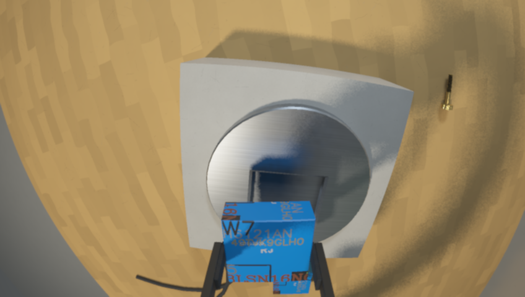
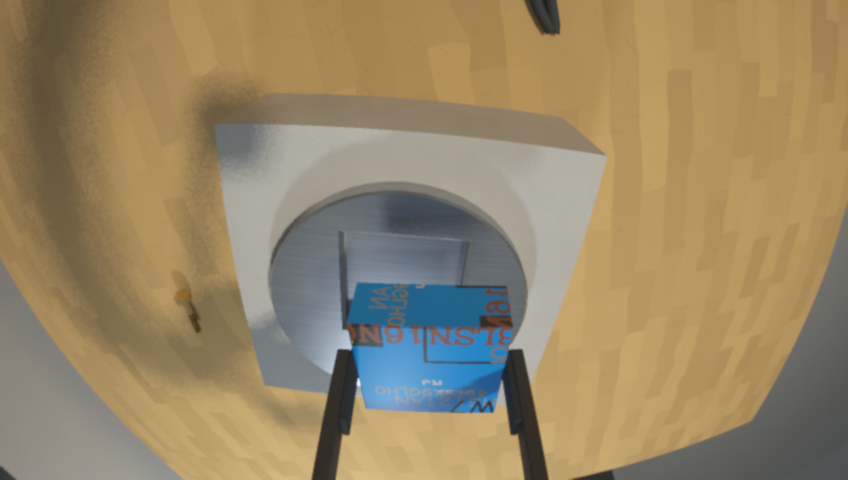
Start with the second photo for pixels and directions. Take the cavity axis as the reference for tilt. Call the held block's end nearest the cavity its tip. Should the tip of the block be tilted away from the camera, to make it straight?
Yes
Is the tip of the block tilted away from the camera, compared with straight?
No
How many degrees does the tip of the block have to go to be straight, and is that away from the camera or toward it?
5°, away from the camera
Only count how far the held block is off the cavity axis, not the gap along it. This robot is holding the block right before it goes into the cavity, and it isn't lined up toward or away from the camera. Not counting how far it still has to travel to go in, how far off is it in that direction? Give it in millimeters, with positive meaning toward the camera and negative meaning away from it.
+2.4 mm
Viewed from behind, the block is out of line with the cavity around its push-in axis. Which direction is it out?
Counterclockwise
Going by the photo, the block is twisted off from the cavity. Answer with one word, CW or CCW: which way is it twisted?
CCW
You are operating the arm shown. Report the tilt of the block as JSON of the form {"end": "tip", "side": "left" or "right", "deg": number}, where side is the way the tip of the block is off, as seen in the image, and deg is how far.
{"end": "tip", "side": "right", "deg": 2}
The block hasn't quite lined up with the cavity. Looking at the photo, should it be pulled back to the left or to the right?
It should be pulled back to the left.
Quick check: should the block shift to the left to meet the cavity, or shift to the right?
It should shift to the left.
